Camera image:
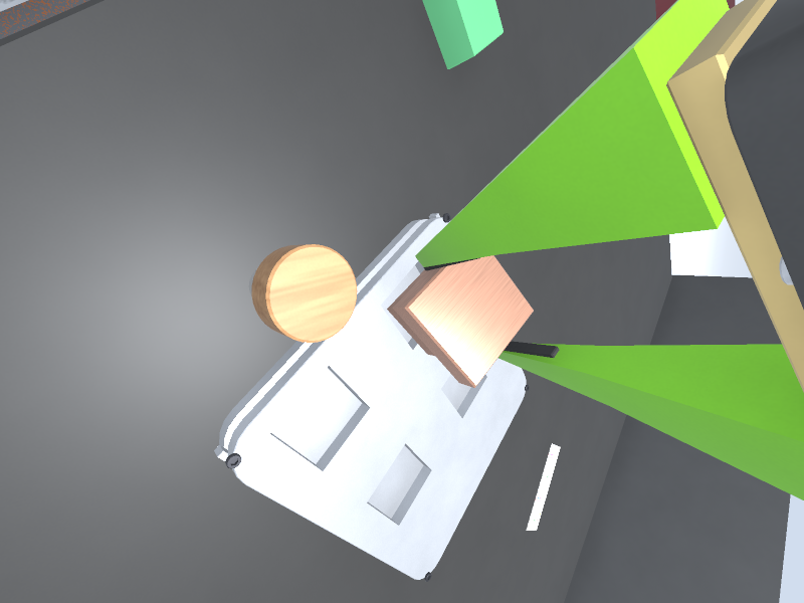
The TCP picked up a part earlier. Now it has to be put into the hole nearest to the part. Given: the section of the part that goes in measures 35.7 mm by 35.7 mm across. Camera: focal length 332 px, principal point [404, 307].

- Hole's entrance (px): [416, 305]
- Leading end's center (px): [427, 309]
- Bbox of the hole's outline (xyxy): [380, 259, 446, 350]
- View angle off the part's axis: 29°
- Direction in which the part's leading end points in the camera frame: [-0.42, 0.01, 0.91]
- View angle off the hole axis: 45°
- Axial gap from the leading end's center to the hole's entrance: 11 mm
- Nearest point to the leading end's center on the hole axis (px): [429, 307]
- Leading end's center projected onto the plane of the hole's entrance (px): [414, 307]
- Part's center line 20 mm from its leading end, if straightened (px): [455, 314]

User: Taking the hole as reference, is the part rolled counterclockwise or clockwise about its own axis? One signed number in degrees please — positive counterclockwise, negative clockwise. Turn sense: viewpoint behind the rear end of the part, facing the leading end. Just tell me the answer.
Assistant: -1

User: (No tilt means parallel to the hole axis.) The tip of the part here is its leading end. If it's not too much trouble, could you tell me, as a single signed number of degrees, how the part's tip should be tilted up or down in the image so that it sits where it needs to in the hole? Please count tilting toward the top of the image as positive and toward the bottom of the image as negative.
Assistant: +5°

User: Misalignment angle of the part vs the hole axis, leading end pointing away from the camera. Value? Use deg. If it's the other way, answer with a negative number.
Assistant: 19

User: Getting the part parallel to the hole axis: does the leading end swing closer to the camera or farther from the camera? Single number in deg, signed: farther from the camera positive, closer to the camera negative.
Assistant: -19

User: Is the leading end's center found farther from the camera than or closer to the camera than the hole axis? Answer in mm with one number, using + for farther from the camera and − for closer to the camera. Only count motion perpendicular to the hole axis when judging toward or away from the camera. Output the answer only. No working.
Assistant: -1
